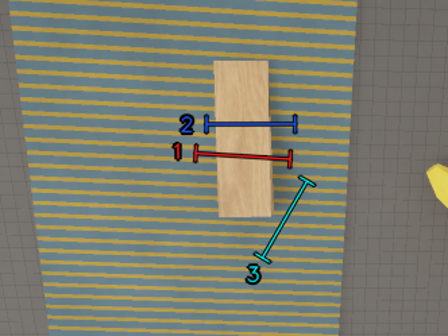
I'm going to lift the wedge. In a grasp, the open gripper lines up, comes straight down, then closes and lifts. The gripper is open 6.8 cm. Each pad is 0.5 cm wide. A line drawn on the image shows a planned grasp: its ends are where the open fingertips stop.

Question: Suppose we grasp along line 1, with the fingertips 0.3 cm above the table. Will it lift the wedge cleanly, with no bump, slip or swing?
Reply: Yes
